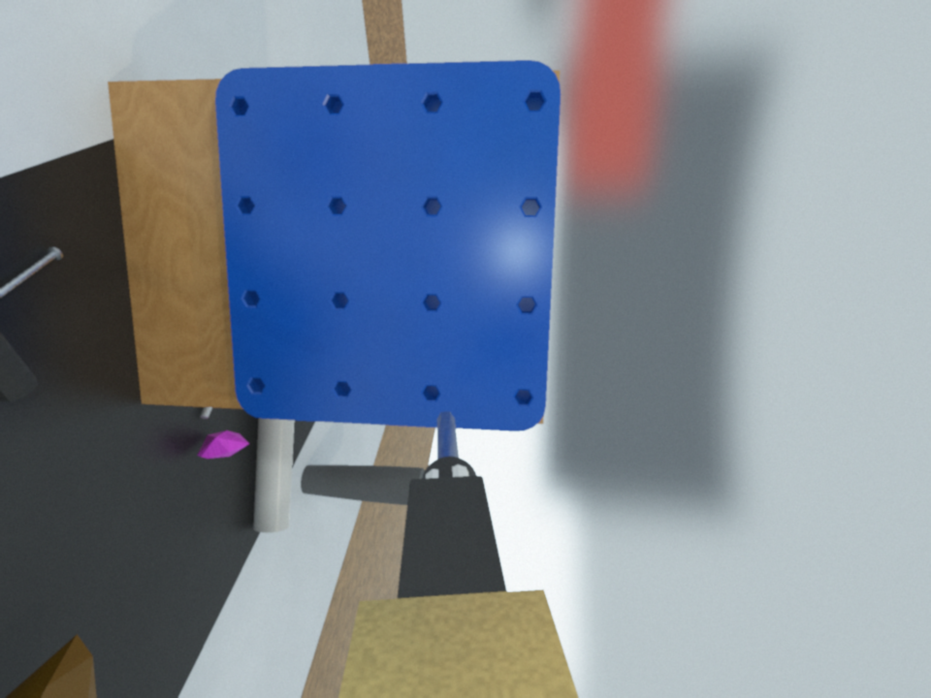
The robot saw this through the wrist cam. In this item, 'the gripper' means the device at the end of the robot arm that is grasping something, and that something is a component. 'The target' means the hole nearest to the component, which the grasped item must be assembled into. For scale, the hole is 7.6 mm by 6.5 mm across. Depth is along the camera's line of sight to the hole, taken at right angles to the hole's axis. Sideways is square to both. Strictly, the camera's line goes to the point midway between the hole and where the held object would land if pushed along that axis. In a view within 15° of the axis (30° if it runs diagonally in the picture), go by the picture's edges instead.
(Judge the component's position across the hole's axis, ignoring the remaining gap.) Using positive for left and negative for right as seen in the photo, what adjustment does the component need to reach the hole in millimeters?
+10.1 mm
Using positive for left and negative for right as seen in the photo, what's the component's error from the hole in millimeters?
-10.1 mm
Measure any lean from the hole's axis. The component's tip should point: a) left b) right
b
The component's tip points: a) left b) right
a
